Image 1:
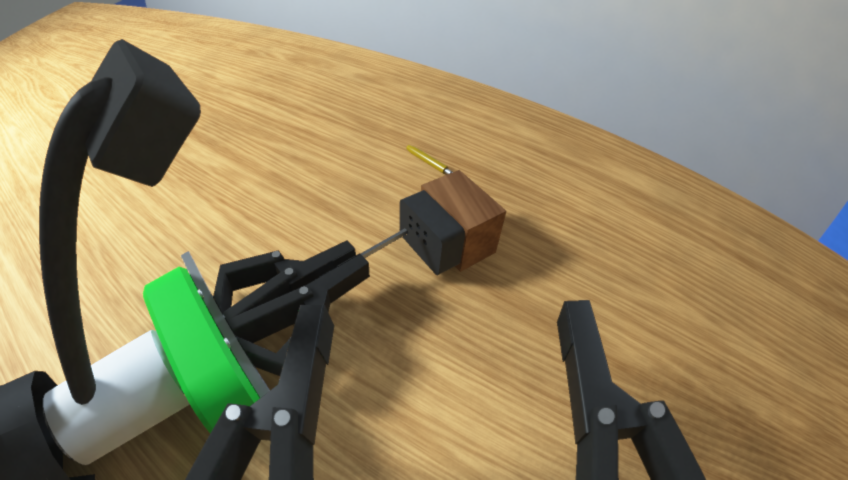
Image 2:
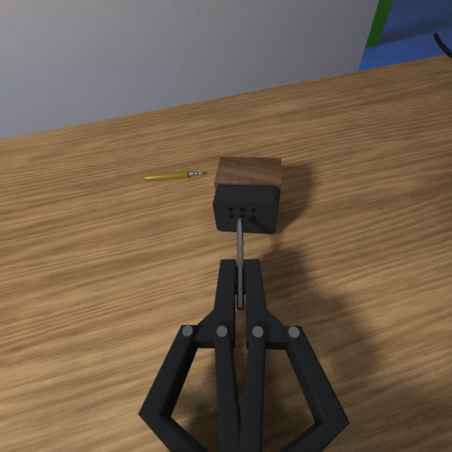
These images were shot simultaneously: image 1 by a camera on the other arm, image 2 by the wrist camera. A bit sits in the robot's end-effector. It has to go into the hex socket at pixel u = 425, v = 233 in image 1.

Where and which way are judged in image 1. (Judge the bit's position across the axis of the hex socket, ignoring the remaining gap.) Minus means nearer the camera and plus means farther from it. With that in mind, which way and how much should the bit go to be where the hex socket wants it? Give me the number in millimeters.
-7 mm
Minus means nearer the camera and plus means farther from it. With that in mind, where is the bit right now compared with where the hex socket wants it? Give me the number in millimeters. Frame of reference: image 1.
+7 mm
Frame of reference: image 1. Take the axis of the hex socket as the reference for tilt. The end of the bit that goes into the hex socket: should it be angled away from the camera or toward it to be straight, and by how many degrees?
Toward the camera, 3.8°
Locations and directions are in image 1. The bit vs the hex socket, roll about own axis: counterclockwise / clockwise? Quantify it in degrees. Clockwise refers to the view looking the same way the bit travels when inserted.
Hard to tell from this view: probably between 21.0° clockwise and 26.0° counterclockwise. I'd look again from closer, or from another side.
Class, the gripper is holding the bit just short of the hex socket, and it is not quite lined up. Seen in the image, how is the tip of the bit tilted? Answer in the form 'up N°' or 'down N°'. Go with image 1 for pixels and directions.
up 4.4°
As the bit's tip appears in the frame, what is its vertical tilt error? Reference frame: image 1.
Tip tilted up
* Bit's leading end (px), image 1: [406, 231]
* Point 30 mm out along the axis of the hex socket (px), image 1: [381, 254]
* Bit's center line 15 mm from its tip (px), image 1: [386, 242]
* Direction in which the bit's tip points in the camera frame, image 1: [0.76, -0.45, 0.47]
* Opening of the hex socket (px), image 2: [254, 210]
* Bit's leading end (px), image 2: [239, 219]
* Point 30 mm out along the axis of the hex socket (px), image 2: [251, 247]
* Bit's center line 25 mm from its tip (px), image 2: [240, 251]
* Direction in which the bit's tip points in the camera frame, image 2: [0.03, -0.76, 0.65]
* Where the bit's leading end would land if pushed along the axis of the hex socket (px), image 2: [241, 211]
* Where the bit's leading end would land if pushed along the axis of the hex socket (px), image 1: [416, 226]
